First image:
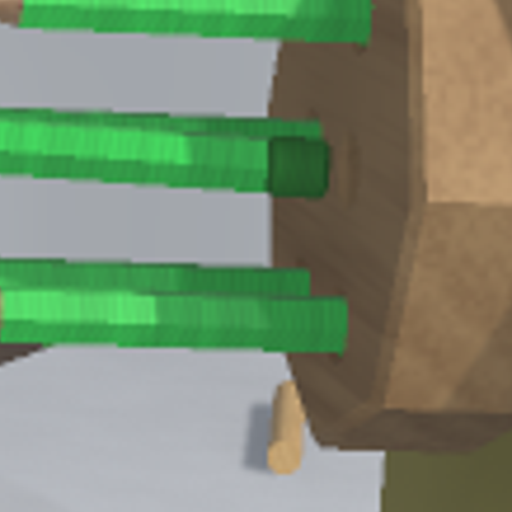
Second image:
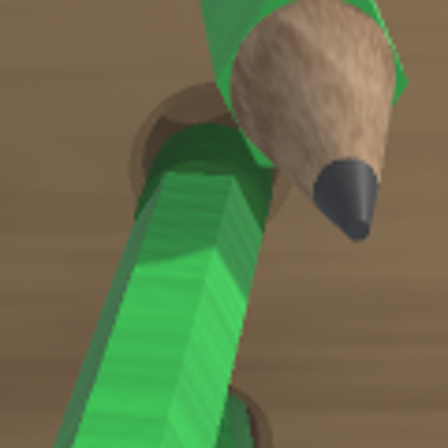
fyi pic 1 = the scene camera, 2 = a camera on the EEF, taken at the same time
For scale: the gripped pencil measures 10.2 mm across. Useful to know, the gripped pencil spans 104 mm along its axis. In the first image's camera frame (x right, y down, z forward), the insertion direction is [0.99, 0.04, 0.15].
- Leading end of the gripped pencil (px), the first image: [328, 169]
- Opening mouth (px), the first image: [348, 171]
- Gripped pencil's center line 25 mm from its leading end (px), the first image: [179, 159]
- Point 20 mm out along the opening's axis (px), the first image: [232, 166]
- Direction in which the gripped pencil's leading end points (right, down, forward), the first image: [1.00, 0.07, -0.02]
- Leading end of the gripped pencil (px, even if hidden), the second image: [211, 181]
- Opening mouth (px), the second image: [212, 166]
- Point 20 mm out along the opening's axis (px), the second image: [230, 264]
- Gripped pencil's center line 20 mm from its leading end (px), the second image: [182, 279]
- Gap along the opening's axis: 3.5 mm
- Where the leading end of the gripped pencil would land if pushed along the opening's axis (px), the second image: [208, 165]
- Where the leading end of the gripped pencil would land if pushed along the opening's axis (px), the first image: [348, 170]
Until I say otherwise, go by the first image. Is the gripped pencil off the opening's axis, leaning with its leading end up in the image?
No
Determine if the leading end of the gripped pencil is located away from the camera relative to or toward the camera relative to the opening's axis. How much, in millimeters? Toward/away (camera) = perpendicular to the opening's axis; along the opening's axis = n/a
0.3 mm away
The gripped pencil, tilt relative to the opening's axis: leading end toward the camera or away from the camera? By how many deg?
10° toward
